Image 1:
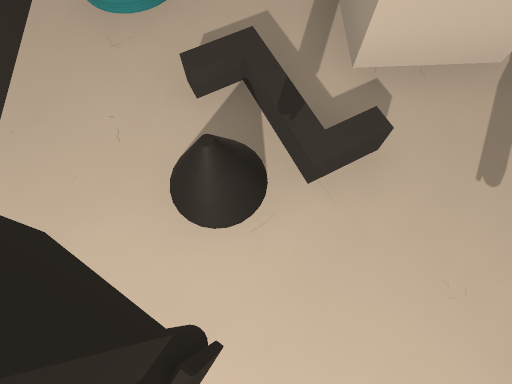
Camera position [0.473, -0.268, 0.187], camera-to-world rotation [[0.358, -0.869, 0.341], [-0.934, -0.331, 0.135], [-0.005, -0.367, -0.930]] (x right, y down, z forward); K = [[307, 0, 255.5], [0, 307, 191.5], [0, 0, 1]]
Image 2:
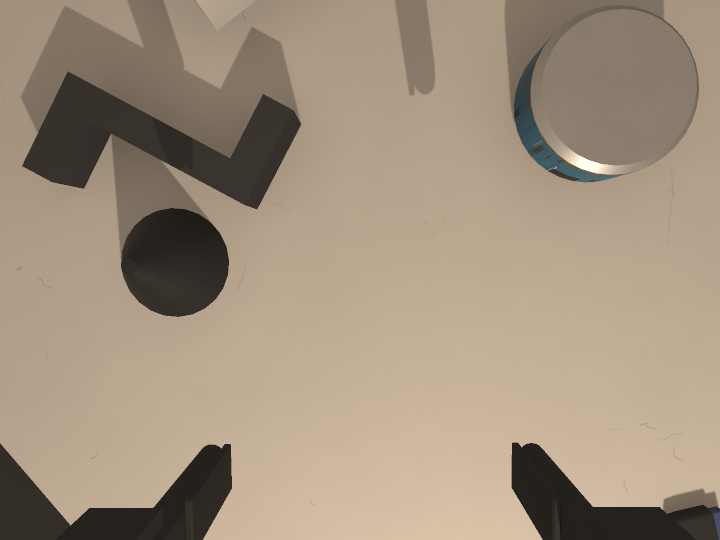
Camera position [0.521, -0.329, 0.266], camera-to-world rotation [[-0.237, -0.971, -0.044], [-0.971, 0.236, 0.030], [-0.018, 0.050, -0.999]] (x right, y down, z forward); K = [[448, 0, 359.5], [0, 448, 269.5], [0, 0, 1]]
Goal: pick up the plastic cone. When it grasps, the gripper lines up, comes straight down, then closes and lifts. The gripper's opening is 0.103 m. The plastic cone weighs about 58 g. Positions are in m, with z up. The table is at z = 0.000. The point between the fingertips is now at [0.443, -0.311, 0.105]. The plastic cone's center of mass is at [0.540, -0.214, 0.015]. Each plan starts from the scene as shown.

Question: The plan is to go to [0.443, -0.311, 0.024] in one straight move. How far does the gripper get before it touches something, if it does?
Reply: All the way

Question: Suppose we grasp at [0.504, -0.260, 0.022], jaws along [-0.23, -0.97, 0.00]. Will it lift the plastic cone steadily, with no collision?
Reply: No.

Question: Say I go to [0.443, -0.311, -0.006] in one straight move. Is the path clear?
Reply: No.

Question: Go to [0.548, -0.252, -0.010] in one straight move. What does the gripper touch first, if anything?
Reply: The plastic cone
